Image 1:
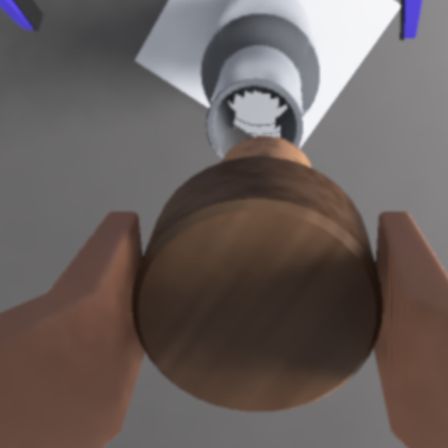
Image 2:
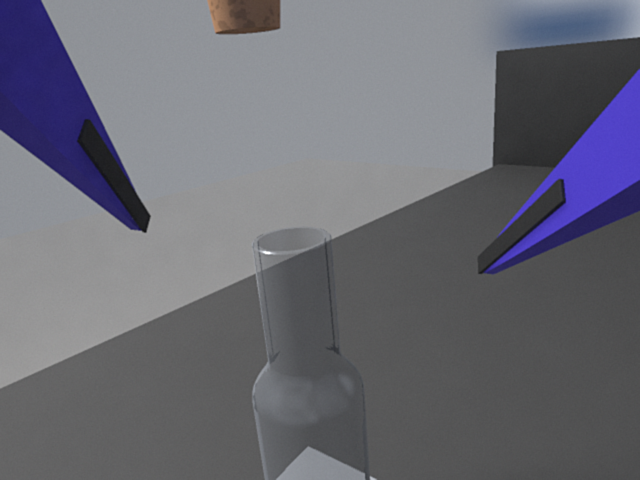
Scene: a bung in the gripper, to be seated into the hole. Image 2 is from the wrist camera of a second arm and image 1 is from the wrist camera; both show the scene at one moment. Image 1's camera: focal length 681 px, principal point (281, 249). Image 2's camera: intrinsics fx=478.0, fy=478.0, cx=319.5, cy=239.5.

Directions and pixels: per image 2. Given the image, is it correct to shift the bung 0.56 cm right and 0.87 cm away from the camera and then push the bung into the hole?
Yes. It's already straight, so go ahead.
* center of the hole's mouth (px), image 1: (254, 127)
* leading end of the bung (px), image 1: (265, 182)
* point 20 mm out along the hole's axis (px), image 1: (251, 152)
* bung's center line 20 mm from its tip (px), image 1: (262, 231)
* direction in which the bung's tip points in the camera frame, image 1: [0.00, -0.46, 0.89]
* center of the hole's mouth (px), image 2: (291, 238)
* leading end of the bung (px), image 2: (248, 30)
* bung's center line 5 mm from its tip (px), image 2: (245, 10)
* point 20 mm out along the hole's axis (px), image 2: (284, 179)
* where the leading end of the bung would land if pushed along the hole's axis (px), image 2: (275, 249)
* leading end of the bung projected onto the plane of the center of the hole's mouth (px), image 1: (270, 92)

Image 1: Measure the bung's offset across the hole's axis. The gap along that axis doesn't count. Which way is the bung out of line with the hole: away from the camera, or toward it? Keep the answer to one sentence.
It is out of line toward the camera.
